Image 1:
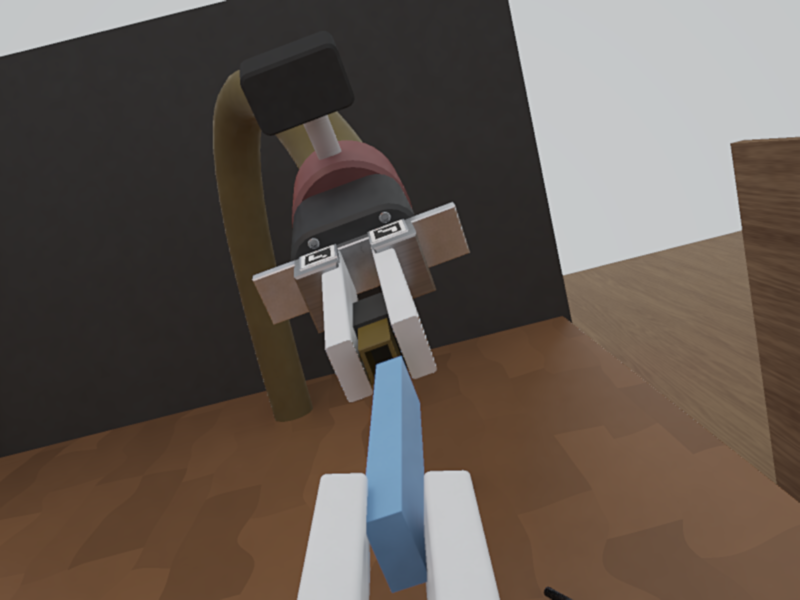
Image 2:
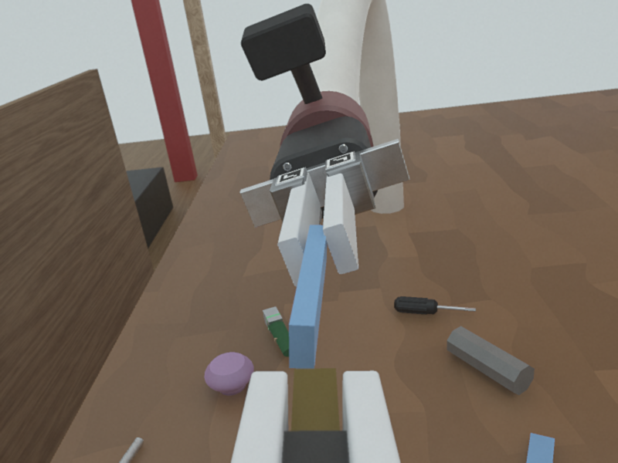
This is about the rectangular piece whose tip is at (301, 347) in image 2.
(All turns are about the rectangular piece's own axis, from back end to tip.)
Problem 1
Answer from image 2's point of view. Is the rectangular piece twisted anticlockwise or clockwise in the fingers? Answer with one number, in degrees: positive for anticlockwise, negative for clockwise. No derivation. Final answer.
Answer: -20
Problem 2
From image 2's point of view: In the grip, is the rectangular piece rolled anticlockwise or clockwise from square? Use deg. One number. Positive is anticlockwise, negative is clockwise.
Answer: -20
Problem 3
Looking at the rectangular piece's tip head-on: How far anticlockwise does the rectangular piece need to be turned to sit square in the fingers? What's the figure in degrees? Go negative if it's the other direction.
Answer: +20
